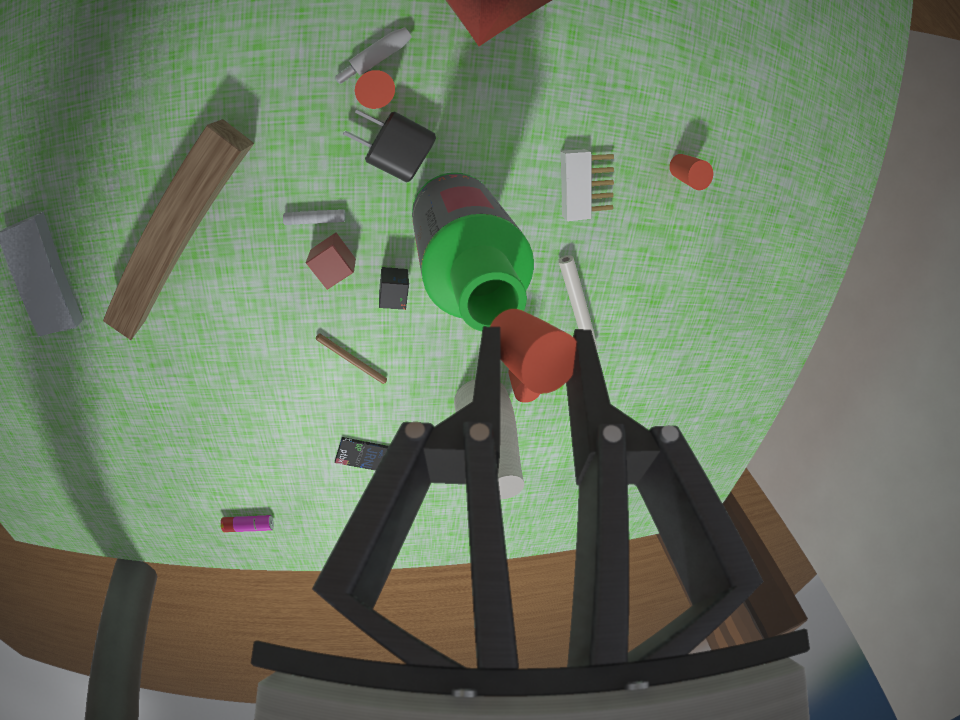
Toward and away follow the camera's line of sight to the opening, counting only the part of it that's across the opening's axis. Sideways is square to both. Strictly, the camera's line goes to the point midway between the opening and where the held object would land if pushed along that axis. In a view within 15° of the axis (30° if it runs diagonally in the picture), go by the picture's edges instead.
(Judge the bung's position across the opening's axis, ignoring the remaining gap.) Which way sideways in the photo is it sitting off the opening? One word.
right

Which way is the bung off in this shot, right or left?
It's off to the right.

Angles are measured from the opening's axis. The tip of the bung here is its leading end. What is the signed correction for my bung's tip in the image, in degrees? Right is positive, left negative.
16.9°

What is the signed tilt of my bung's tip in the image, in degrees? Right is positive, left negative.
-16.9°

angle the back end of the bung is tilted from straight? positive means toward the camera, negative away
+2.8°

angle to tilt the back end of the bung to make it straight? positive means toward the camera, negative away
-2.8°
